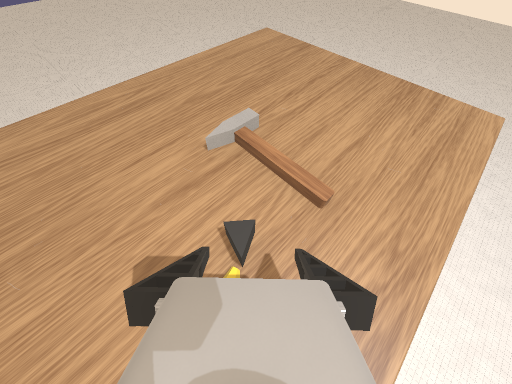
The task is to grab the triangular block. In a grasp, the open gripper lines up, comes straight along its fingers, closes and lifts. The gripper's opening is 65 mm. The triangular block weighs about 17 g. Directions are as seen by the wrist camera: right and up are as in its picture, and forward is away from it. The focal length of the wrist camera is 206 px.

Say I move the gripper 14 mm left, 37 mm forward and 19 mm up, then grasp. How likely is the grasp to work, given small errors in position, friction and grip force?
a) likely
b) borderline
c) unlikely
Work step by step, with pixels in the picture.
Open fingertips: (203, 220) and (272, 221)
Their height above the table: 36 mm
Way in: clear.
Between the pads: nothing. They close 1 mm to the side of it.
Answer: c

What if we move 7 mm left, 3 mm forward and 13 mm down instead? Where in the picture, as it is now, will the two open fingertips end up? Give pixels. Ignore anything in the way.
(201, 266) and (285, 268)

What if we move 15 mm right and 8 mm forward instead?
(231, 248) and (311, 250)

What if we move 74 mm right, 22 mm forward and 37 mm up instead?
(300, 201) and (375, 203)

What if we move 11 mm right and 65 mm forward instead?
(233, 233) and (293, 235)

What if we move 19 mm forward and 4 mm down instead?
(214, 250) and (290, 252)

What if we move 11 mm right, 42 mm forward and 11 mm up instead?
(230, 227) and (297, 228)

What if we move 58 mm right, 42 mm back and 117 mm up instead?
(296, 62) and (412, 66)

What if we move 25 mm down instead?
(209, 283) and (294, 285)
